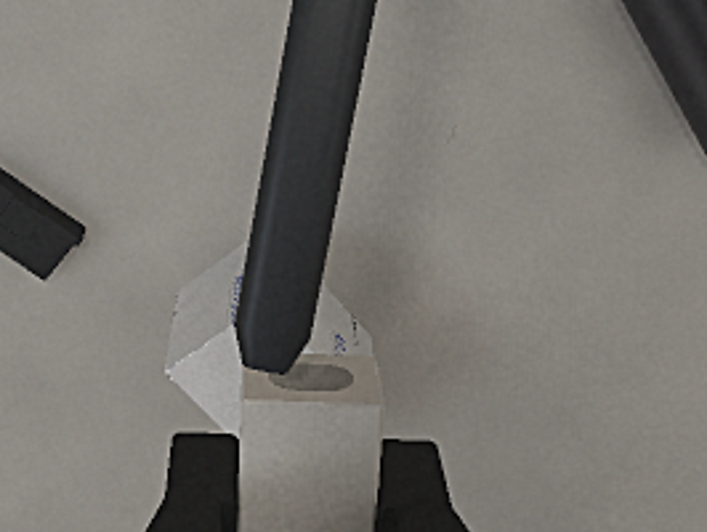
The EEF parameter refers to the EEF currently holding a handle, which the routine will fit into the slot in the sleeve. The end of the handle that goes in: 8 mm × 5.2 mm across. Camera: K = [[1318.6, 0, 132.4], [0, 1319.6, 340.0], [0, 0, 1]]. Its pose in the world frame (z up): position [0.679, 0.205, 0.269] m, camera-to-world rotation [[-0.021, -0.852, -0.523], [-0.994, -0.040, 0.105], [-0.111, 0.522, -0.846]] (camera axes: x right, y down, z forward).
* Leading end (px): (265, 368)
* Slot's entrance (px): (310, 377)
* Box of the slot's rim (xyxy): [268, 363, 353, 391]
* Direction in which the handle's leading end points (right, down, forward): [-0.16, 0.96, 0.24]
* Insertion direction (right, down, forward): [0.01, 0.90, 0.43]
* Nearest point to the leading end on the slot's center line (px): (313, 333)
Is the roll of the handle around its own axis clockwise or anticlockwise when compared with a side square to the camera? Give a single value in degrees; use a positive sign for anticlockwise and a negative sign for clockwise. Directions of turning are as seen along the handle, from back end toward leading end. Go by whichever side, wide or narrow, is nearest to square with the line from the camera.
-4.2
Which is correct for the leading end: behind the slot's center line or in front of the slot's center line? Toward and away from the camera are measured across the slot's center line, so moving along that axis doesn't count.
In front
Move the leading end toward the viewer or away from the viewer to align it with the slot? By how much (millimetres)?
Away, 9 mm
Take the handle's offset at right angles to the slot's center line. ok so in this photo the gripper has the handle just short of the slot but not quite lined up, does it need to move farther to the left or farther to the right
farther to the right
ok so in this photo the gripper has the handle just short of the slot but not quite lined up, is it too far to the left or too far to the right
too far to the left
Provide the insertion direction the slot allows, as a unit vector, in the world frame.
[-0.99, 0.00, 0.11]
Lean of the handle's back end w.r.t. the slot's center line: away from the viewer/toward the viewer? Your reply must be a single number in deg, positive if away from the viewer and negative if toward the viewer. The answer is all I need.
12.4
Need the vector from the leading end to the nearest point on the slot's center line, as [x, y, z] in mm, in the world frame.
[-1.0, -5.1, -8.8]
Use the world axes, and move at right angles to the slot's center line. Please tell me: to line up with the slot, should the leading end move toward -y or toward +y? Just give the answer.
-y
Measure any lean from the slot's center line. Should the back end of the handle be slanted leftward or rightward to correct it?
It should be slanted leftward.
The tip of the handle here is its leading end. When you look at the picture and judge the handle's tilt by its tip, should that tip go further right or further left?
The tip should go further right.
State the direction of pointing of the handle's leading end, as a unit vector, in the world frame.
[-0.94, 0.14, 0.31]
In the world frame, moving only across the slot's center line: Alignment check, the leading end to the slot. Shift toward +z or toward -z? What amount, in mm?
-z, 9 mm
